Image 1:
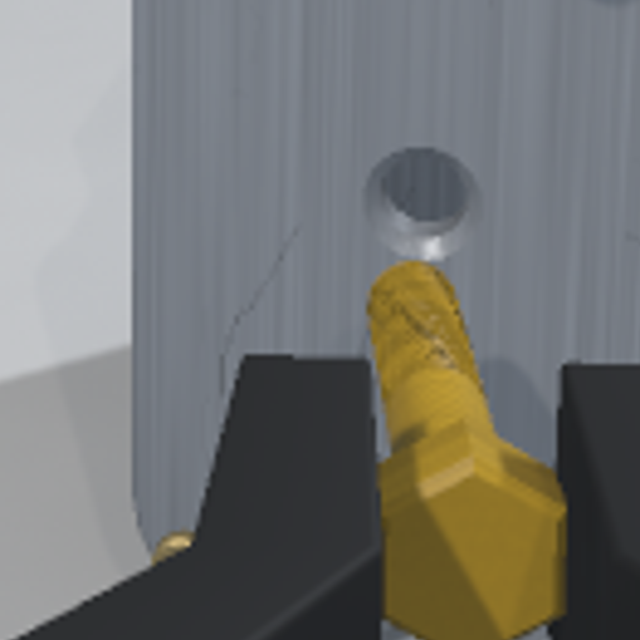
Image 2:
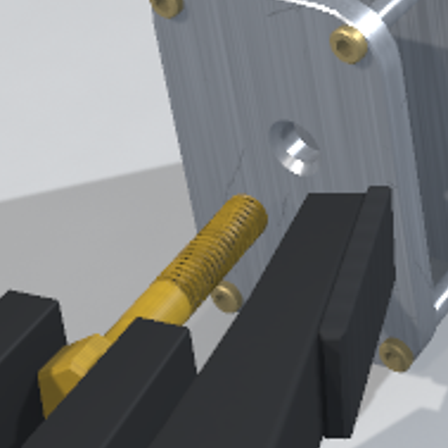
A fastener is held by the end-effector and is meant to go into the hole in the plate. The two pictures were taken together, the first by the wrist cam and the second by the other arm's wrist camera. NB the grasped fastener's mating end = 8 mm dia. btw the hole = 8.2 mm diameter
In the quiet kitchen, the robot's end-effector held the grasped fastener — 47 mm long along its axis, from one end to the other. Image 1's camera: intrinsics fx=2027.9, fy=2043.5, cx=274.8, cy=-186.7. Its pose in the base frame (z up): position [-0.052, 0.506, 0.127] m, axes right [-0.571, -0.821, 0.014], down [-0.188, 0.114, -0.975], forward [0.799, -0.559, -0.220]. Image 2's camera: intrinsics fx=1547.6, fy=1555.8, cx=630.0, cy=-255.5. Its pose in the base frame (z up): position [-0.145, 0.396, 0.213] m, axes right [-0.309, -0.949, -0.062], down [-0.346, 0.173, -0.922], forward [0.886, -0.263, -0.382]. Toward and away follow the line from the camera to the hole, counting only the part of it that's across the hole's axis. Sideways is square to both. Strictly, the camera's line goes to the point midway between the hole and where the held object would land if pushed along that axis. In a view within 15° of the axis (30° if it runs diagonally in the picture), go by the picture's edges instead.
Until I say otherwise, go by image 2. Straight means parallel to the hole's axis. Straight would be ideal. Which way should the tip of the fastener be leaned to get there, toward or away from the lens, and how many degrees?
Toward the lens, 11°
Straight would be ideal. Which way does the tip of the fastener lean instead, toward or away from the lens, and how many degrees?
Away from the lens, 11°
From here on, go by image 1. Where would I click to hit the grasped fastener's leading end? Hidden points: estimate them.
(411,302)
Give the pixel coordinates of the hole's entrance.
(422,203)
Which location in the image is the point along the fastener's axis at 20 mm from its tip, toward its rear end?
(432,396)
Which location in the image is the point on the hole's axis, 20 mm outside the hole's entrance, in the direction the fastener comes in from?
(400,299)
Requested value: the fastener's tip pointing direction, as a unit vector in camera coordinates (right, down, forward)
[-0.01, -0.12, 0.99]
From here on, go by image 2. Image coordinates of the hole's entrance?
(294,148)
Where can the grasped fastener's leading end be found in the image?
(247,213)
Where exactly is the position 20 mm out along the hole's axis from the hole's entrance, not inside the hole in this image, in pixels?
(219,220)
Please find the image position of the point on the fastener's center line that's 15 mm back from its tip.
(199,268)
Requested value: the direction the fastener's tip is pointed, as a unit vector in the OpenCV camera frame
[0.28, -0.29, 0.91]
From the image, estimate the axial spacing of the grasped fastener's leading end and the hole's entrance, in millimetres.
14.0
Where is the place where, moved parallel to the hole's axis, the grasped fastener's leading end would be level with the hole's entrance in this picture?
(299,163)
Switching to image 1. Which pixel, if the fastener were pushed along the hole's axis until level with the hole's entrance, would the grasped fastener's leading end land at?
(425,235)
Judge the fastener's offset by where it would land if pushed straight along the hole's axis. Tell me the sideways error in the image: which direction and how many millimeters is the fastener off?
Right, 1.0 mm
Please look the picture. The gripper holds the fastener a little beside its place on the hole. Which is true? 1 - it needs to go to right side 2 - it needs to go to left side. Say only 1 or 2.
2
